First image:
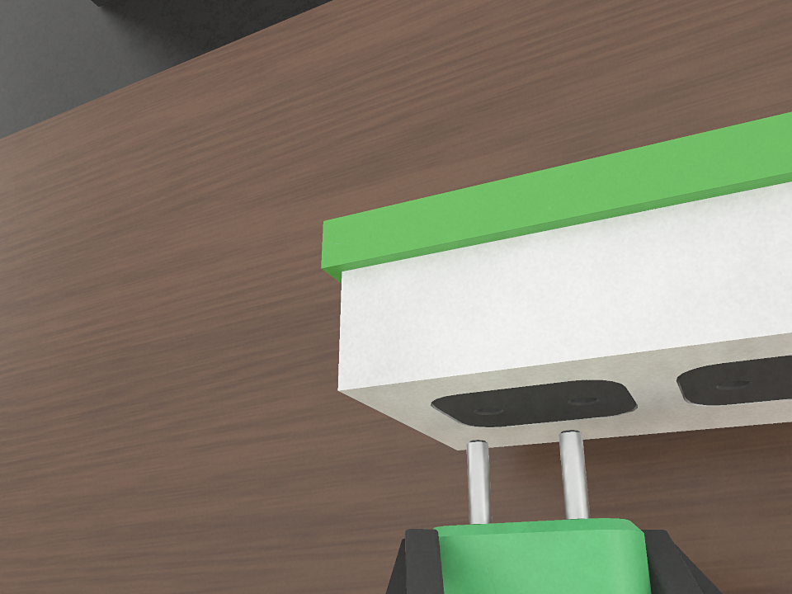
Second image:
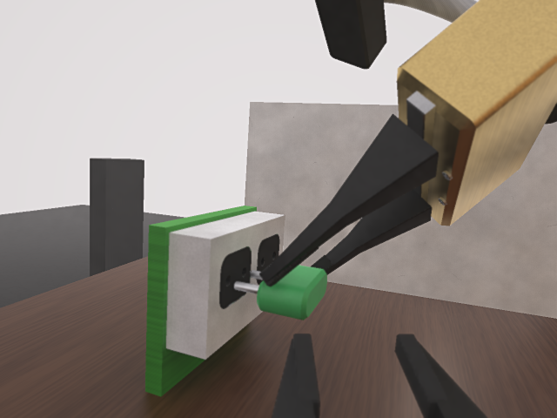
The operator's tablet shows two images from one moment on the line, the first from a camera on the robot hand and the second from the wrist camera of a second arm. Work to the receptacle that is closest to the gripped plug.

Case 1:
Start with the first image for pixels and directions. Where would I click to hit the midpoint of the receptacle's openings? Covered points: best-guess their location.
(534, 406)

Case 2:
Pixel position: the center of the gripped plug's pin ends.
(522, 436)

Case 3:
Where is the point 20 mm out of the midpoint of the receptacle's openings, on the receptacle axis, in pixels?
(542, 512)

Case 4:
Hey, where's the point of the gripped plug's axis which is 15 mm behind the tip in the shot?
(527, 516)

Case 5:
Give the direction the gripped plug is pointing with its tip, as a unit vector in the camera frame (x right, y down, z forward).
[0.00, -0.92, 0.38]

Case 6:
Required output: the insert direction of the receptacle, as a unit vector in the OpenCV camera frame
[0.00, -0.92, 0.39]

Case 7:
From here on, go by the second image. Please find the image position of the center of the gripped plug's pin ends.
(243, 279)

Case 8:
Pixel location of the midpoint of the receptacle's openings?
(236, 276)

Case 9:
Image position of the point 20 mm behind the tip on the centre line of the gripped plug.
(277, 286)

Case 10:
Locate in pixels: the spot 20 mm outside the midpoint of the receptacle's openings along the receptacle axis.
(269, 282)

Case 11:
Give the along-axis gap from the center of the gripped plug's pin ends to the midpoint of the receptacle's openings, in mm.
5.7 mm

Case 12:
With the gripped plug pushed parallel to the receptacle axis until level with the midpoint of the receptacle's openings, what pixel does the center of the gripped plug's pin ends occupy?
(234, 277)

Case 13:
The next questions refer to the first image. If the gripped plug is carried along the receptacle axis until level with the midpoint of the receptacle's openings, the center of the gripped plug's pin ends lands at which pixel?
(520, 408)

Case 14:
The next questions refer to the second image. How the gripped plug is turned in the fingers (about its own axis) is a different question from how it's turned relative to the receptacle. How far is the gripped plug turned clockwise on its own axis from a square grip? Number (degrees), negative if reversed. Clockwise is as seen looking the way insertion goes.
-29

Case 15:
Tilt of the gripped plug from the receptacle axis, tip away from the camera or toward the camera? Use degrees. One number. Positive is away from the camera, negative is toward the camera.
0

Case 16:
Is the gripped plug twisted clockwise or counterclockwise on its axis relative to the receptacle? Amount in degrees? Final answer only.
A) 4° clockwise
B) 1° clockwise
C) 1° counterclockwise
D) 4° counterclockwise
D

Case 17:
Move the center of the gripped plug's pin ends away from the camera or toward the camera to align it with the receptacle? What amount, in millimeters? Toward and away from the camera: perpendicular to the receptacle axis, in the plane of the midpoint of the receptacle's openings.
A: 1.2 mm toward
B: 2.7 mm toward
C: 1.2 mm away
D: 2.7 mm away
D

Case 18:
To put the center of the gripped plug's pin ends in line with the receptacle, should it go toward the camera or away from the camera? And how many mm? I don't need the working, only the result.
Away, 2.7 mm
